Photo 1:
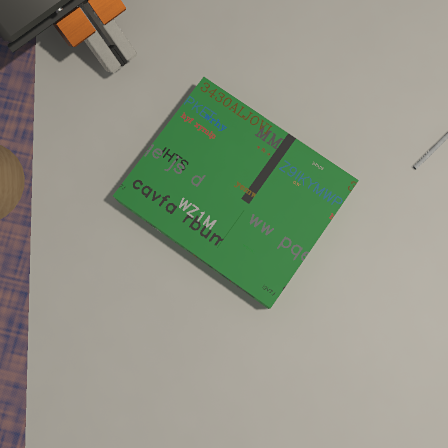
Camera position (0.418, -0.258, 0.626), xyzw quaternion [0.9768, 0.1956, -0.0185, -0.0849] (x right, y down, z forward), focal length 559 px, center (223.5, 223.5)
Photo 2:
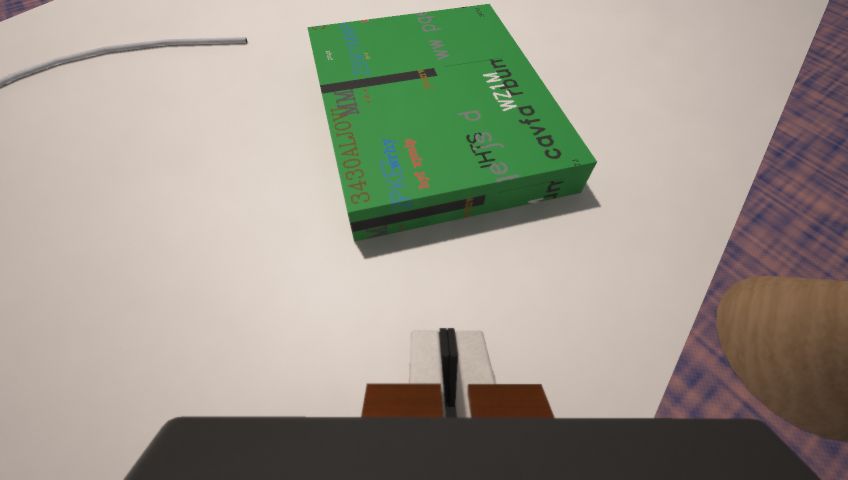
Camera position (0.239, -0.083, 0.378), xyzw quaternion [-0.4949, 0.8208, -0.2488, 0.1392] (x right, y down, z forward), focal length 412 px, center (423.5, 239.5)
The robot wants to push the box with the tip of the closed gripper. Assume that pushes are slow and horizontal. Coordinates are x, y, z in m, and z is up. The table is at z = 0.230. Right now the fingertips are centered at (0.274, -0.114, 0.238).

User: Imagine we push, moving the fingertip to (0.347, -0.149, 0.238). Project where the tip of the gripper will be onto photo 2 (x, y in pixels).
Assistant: (435, 176)

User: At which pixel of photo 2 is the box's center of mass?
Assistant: (432, 103)

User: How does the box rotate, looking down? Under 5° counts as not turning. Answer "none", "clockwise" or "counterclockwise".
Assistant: none

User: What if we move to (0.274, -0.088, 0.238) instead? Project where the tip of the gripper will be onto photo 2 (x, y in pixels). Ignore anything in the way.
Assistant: (379, 388)

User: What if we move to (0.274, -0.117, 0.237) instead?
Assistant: (453, 349)

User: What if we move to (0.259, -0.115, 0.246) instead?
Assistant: (474, 385)
